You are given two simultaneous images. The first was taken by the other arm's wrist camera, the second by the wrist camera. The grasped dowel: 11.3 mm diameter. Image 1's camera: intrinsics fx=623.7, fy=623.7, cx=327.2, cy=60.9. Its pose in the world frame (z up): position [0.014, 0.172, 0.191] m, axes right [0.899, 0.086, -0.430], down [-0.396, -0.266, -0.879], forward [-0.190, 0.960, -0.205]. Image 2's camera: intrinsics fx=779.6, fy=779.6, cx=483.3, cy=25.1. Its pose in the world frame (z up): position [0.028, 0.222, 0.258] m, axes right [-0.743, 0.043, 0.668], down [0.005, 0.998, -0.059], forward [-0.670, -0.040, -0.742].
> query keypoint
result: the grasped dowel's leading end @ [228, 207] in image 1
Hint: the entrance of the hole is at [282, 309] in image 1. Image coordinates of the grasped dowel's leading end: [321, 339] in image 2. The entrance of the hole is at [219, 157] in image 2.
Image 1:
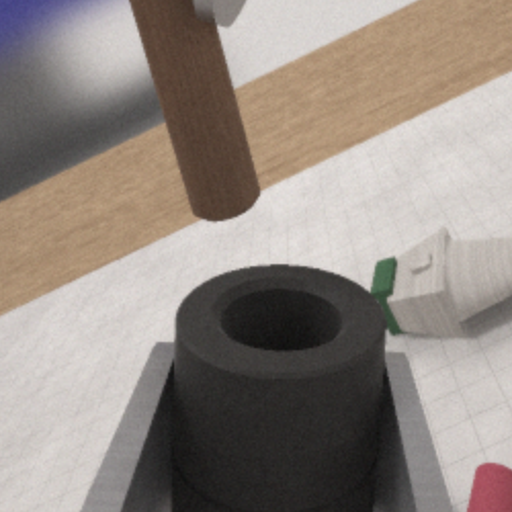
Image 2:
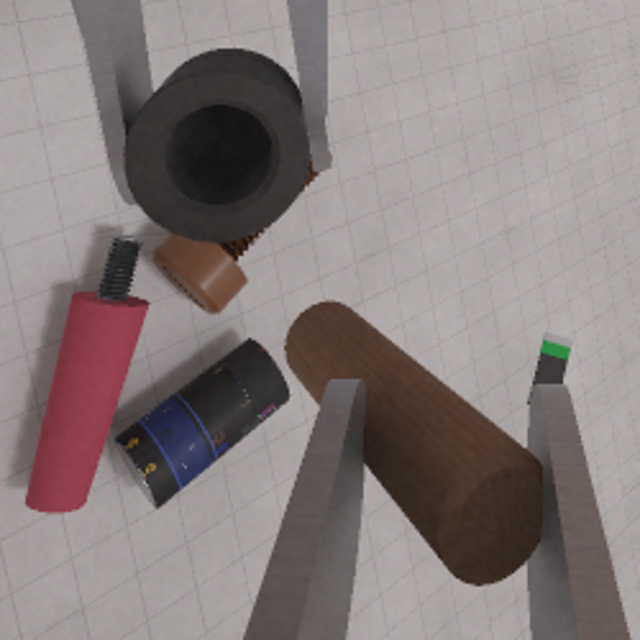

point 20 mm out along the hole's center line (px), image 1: [290, 142]
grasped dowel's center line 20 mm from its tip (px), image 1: [195, 90]
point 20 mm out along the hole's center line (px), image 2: [204, 204]
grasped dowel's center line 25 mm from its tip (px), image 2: [386, 404]
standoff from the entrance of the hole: 1.4 mm
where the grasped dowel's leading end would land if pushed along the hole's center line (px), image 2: [321, 334]
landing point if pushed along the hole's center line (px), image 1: [228, 215]

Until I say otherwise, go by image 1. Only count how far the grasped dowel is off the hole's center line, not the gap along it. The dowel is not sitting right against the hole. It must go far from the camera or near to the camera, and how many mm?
Near to the camera, by 29.1 mm.

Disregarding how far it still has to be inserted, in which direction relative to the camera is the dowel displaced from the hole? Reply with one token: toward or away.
away

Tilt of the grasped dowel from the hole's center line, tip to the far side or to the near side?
far side

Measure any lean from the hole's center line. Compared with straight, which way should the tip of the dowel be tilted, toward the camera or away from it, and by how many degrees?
Toward the camera, 5.4°

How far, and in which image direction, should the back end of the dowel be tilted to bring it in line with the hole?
16.0° to the right

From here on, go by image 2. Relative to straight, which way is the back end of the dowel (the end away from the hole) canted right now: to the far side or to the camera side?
Camera side

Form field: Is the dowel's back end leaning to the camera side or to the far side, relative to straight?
The back end leans 9.4° to the camera side.
